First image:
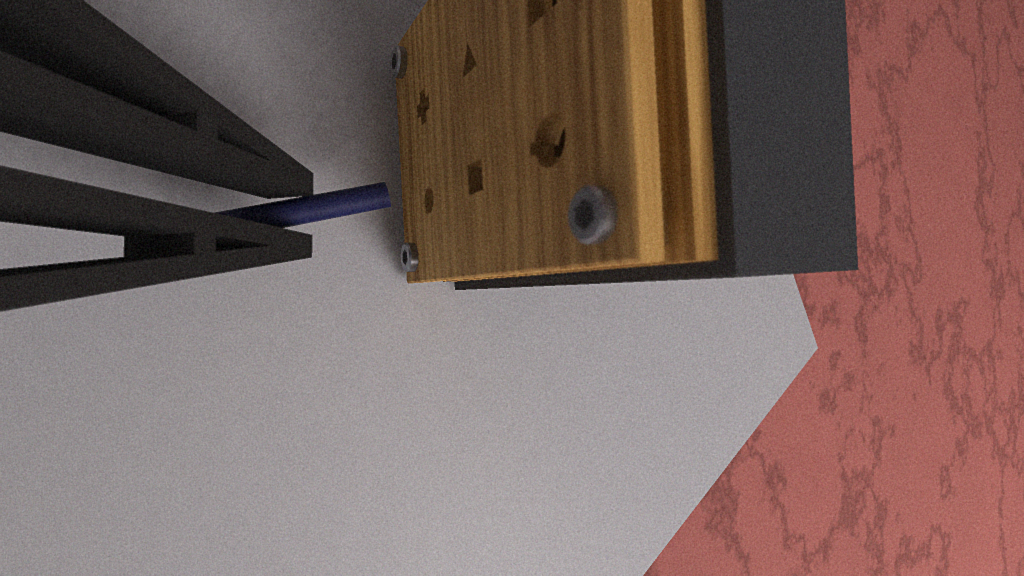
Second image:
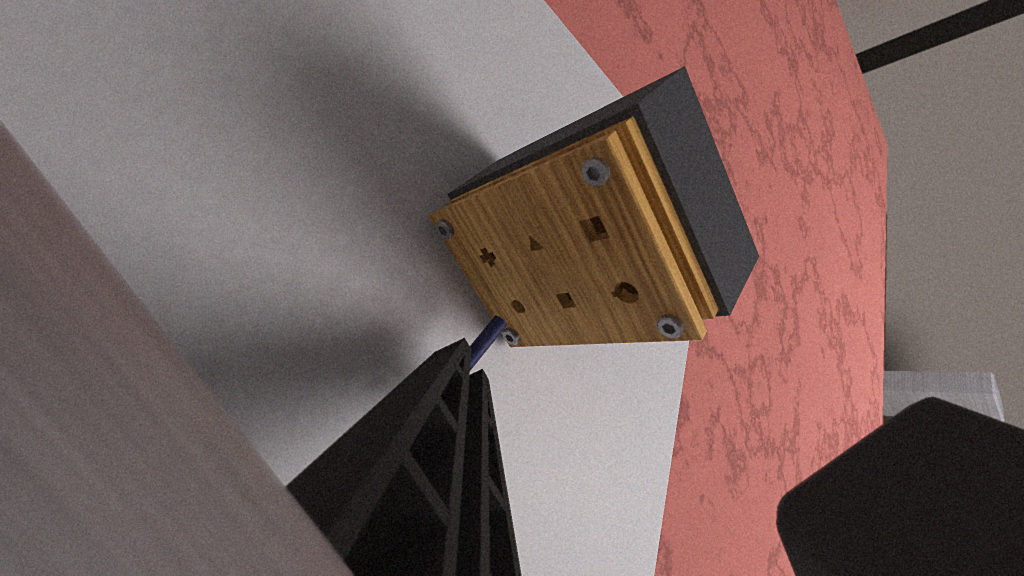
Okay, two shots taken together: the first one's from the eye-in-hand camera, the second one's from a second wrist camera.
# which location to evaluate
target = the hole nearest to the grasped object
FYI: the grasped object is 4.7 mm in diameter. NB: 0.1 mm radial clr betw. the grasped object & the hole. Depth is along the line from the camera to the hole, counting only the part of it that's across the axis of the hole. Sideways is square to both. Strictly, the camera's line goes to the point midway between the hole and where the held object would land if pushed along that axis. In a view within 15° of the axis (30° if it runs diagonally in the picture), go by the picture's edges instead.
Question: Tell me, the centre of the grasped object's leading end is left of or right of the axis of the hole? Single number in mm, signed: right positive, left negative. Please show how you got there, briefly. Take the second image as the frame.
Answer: Tip at (501, 320), hole at (517, 307)
Gap along the axis ≈ 7.9 mm
Pushed straight in, it lands at (515, 305)
Its miss has a component of 2.6 px left
Scale that way ≈ 3.22 px/mm
Offset = 2.6 / 3.22 = 0.8 mm
Answer: -0.8
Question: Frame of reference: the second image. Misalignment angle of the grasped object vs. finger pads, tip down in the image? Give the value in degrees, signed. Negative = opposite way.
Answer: -15
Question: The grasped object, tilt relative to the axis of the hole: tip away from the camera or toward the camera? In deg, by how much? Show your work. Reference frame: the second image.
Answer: Tip at (501, 320)
10 mm back along its center line: (480, 345)
If it were straight, that would be at (480, 341)
The difference has a component of 5.0 px away from the camera
At about 1.69 px/mm, that's 5.0 / 1.69 = 3.0 mm
Its tail end leans asin(3.0 / 10) = 17° that way, so its tip points toward the camera
Answer: toward, 17°
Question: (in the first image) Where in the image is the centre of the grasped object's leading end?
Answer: (387, 194)
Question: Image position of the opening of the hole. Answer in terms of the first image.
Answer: (428, 200)
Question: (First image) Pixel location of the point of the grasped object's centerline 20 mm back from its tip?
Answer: (273, 216)
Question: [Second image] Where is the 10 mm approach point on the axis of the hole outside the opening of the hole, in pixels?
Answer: (498, 326)
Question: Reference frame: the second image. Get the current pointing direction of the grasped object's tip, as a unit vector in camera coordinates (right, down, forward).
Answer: [0.60, -0.72, 0.34]
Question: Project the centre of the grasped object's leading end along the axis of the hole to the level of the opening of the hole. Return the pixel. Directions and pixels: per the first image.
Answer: (427, 196)
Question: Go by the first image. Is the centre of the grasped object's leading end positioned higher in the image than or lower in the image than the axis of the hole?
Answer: higher
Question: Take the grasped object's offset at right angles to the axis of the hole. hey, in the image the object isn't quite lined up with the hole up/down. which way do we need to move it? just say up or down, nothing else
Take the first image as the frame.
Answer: down
